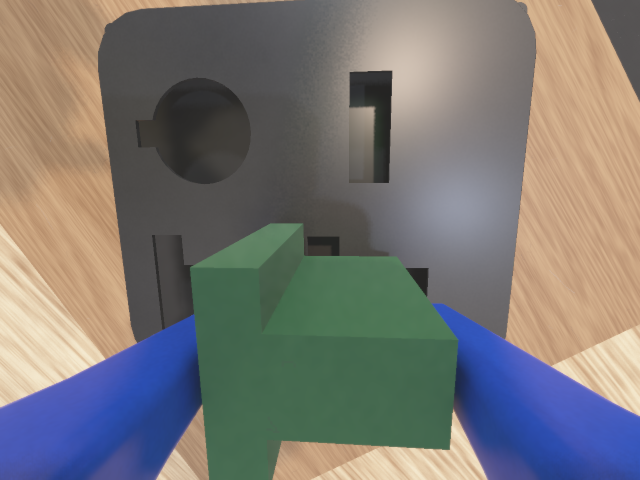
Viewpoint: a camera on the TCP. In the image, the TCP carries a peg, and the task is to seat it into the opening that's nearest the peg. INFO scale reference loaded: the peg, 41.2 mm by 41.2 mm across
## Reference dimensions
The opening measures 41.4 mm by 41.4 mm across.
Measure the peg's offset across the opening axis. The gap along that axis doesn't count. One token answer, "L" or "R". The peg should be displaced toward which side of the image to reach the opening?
R
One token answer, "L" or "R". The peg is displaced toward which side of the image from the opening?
L
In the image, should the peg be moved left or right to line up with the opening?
Right
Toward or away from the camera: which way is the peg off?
Toward the camera
